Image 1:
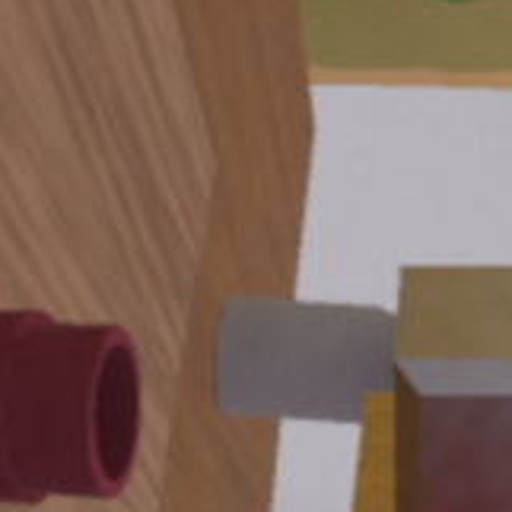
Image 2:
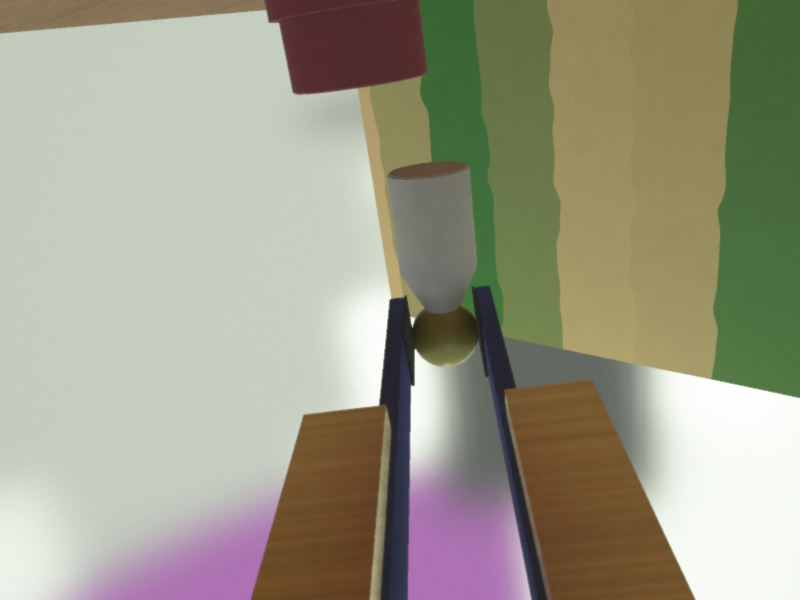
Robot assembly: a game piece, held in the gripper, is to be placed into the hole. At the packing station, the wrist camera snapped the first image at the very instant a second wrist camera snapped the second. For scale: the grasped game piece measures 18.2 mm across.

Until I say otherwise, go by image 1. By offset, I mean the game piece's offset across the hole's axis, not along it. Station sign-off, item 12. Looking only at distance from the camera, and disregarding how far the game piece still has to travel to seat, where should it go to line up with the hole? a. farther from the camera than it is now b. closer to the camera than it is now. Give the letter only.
a

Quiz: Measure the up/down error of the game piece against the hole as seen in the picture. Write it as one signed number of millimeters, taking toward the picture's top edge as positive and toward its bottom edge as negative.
+10 mm

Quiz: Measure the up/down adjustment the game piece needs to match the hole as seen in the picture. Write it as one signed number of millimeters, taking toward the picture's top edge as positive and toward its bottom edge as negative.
-10 mm

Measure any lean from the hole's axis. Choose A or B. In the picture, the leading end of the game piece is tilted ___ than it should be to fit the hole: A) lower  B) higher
B
